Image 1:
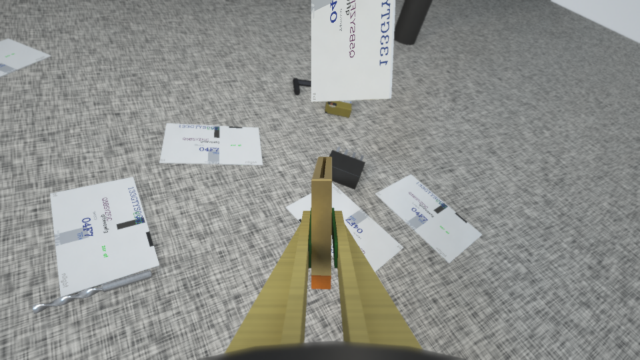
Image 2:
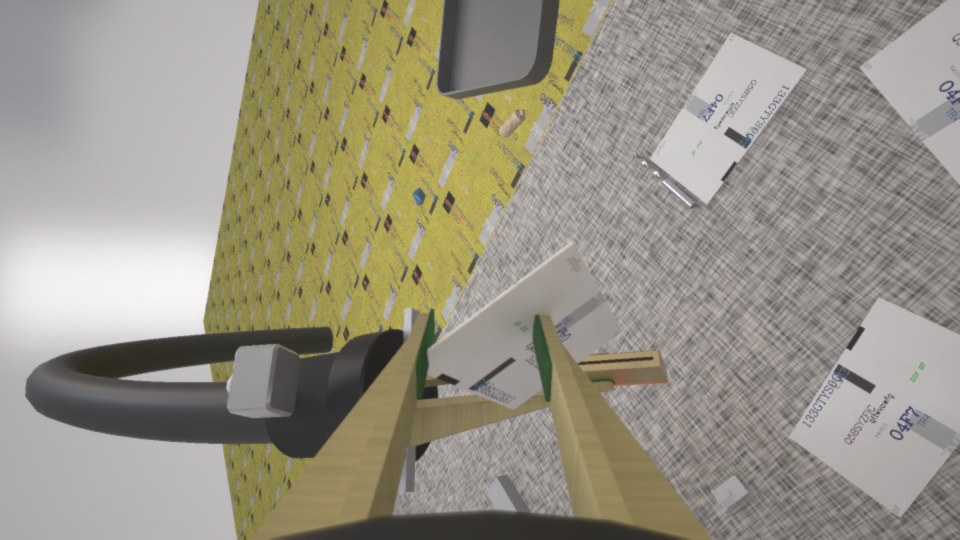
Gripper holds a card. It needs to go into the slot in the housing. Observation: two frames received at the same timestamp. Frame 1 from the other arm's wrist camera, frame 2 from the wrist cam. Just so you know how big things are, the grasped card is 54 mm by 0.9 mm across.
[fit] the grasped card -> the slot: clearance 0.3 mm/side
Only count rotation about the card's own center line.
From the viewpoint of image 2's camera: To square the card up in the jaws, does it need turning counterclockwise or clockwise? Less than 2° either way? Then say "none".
clockwise
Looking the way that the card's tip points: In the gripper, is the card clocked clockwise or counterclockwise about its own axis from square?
counterclockwise
